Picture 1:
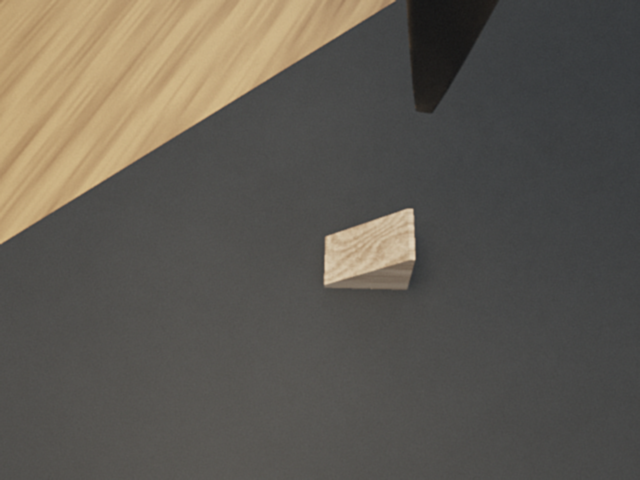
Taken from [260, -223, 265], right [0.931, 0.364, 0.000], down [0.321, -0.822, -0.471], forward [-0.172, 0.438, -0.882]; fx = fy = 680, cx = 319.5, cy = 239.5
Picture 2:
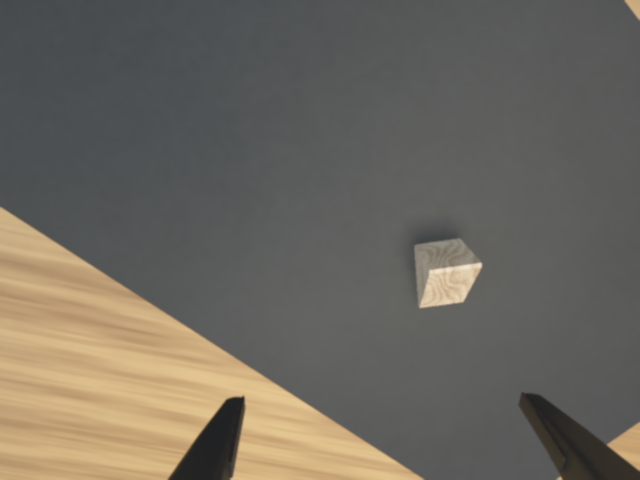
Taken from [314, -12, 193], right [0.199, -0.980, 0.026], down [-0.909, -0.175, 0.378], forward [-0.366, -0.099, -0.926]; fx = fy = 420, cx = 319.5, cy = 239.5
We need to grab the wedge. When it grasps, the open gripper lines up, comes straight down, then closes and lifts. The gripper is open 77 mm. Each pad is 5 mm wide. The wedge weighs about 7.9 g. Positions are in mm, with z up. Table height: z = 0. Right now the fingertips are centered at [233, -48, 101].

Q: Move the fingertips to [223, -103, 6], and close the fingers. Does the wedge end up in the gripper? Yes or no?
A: Yes

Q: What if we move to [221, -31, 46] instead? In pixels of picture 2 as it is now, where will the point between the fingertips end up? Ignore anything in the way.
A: [312, 319]

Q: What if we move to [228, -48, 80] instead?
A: [368, 366]

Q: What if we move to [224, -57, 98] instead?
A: [403, 420]
